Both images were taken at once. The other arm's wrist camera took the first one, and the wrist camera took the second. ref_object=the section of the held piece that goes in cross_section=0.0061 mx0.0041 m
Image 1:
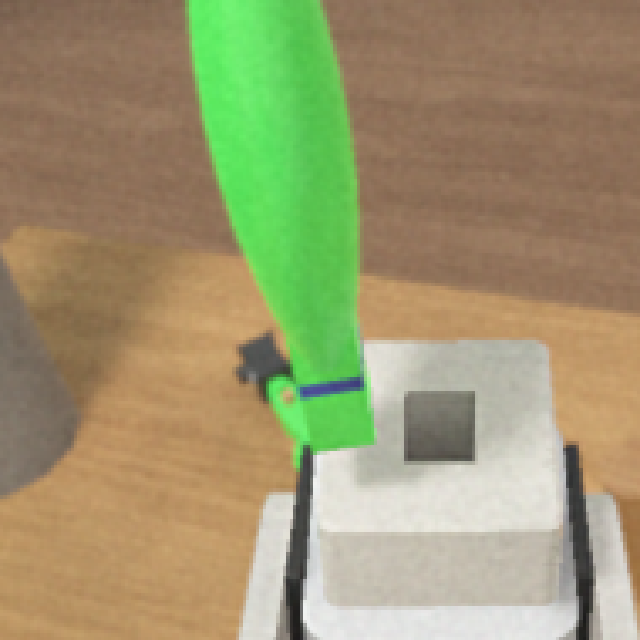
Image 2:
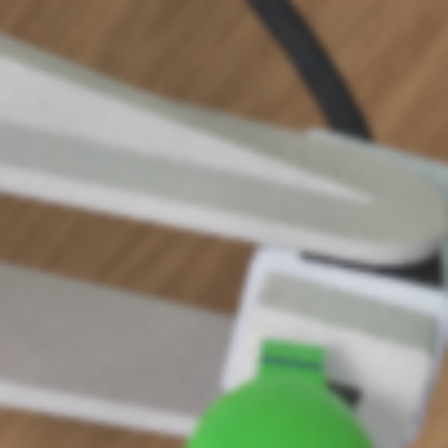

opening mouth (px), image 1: (439, 426)
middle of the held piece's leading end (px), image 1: (343, 420)
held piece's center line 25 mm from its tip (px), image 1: (272, 91)
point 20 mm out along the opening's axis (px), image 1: (439, 202)
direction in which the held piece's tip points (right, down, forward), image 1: [0.13, 0.85, 0.51]
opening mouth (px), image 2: (323, 400)
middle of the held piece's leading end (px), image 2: (290, 360)
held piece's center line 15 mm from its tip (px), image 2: (285, 429)
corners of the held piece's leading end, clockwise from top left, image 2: (261, 335), (324, 345), (318, 384), (255, 375)
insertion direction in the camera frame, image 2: [0.13, -0.49, 0.86]
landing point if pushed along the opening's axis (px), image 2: (297, 335)
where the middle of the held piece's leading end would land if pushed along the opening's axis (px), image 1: (346, 471)
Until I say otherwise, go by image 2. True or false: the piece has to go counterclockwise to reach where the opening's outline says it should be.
False.
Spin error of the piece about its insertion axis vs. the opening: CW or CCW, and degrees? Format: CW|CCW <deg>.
CCW 5
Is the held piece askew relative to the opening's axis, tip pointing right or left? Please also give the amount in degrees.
left, 5°
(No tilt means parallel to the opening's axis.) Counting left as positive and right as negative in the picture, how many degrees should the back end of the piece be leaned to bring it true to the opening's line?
5°
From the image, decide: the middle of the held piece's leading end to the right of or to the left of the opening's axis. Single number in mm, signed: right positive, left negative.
-4.2
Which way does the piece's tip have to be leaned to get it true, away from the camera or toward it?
Toward
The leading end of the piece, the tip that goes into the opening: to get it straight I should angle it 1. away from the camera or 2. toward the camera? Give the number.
2
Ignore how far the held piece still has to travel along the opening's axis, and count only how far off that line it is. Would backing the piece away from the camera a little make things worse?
No
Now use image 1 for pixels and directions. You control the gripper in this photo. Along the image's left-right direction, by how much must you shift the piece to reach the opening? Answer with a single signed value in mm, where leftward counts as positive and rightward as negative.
-6.6 mm
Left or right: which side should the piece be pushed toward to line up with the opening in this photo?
right
